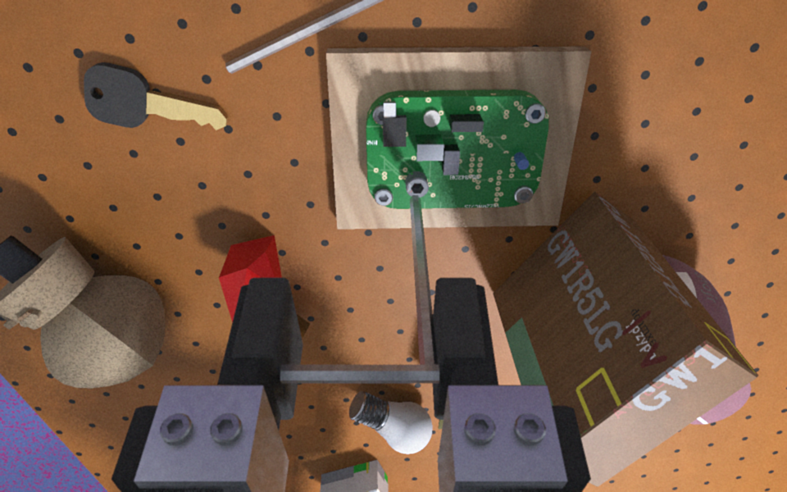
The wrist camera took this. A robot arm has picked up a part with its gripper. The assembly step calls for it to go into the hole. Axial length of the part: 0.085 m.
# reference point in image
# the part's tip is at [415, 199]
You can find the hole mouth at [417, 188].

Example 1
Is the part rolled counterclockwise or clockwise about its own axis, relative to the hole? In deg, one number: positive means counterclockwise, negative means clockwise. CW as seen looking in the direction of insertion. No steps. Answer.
0
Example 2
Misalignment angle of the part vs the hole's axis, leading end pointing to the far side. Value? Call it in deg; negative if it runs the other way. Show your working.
If it were straight, the part would be seen about 28° from end-on
It's seen about 24° from end-on
Its tail end leans 28 - 24 = 4° to the near side, so its leading end points to the far side
Answer: 4
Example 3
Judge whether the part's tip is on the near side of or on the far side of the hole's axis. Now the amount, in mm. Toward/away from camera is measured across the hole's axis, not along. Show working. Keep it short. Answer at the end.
Leading end at [415, 199], hole at [417, 188]
Gap along the axis ≈ 5.4 mm
Pushed straight in, it lands at [414, 191]
Its miss has a component of 2.7 px to the far side
Scale that way ≈ 2.66 px/mm
Offset = 2.7 / 2.66 = 1.0 mm
Answer: 1.0 mm to the far side
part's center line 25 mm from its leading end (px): [418, 235]
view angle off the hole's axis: 27°
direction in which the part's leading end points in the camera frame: [0.00, -0.49, 0.87]
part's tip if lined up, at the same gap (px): [418, 195]
